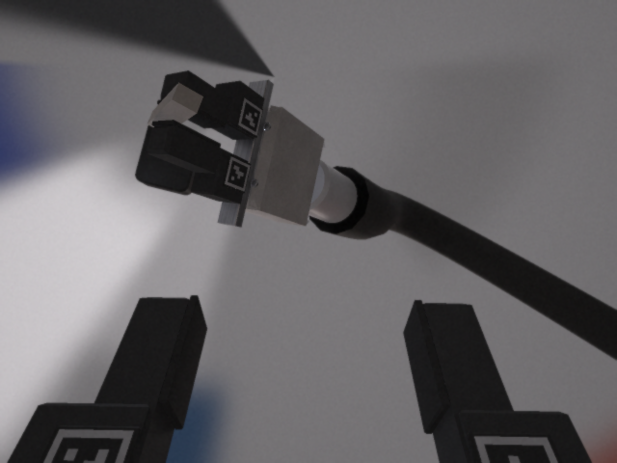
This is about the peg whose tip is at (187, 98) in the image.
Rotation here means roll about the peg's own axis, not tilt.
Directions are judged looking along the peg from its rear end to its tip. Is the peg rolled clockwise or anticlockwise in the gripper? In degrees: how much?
anticlockwise, 7°
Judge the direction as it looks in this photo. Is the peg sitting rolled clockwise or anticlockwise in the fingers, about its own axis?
clockwise
